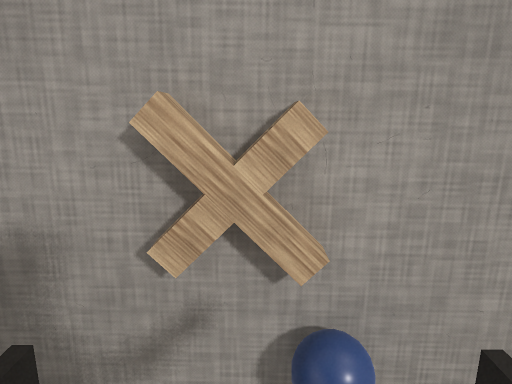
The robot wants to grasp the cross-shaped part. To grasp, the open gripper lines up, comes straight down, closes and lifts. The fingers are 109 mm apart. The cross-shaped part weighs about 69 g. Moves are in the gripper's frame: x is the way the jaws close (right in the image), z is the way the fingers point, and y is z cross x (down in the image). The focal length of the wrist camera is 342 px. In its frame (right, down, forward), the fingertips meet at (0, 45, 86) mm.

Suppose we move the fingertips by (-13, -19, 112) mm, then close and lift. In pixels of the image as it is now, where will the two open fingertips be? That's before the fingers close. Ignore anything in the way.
(136, 194) and (331, 195)

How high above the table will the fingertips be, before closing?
18 mm

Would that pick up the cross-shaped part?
Yes.
